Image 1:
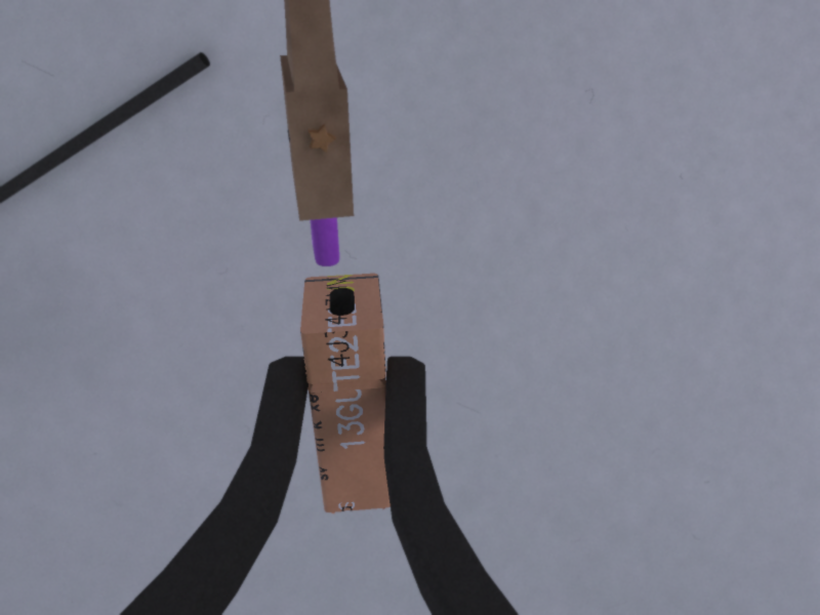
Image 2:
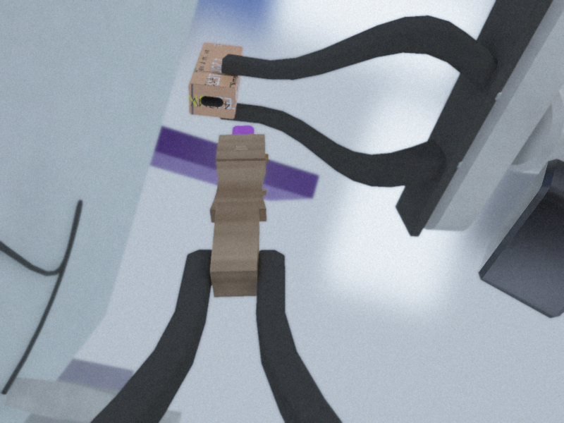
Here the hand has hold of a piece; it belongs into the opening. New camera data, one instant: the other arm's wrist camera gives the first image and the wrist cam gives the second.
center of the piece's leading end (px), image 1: [325, 252]
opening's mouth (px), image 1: [342, 301]
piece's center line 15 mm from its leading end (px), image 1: [316, 140]
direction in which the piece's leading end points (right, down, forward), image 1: [-0.01, 0.82, 0.58]
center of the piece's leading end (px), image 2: [243, 129]
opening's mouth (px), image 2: [211, 101]
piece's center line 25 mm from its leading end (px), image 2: [241, 171]
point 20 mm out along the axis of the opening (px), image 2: [204, 130]
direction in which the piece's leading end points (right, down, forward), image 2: [-0.04, -0.65, 0.76]
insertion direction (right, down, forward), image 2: [0.00, -0.66, 0.75]
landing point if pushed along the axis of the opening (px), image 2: [246, 107]
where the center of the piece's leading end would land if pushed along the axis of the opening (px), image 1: [335, 347]
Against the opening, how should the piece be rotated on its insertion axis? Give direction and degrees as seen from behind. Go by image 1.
Clockwise 6°
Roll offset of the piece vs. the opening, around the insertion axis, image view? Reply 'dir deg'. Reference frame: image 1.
ccw 6
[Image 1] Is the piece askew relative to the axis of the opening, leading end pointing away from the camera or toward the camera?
away
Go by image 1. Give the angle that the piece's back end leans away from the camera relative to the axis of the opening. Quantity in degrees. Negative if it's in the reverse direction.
-2
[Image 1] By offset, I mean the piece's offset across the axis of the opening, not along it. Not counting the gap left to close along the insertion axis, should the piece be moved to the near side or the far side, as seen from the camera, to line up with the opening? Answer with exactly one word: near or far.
far
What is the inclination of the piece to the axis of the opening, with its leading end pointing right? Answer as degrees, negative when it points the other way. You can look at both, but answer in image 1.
-1
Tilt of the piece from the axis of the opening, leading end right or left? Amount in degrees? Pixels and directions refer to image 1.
1° left
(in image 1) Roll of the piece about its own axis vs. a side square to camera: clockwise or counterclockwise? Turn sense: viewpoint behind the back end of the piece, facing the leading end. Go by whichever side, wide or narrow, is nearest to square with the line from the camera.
counterclockwise
